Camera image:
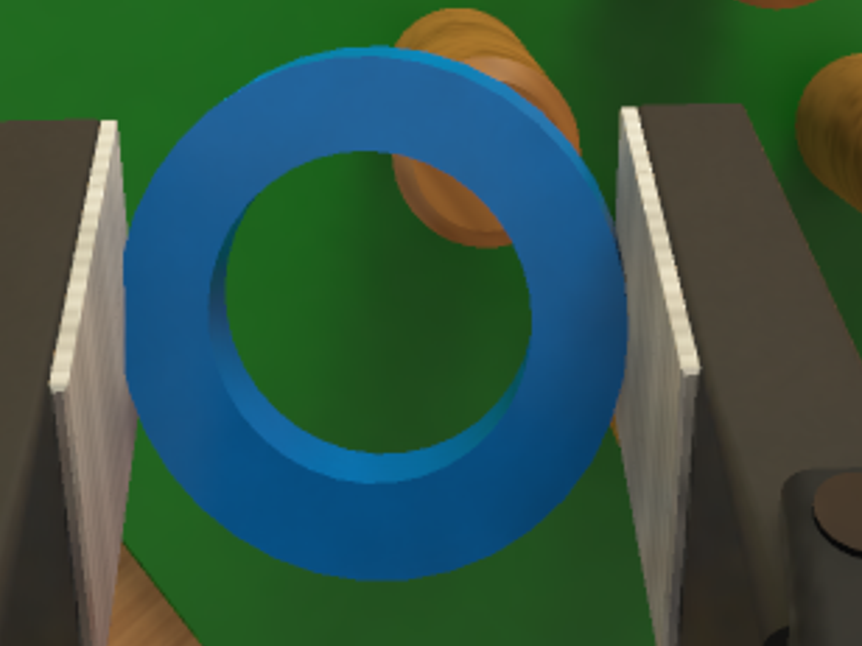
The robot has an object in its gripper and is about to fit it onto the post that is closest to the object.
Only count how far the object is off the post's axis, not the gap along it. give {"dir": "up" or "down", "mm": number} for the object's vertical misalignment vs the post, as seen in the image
{"dir": "up", "mm": 1}

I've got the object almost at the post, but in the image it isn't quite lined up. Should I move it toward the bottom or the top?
bottom

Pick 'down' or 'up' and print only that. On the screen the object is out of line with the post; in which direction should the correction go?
down

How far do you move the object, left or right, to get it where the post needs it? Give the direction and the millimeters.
11 mm right

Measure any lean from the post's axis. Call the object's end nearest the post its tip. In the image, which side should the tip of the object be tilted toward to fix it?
Left

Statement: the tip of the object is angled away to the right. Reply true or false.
true
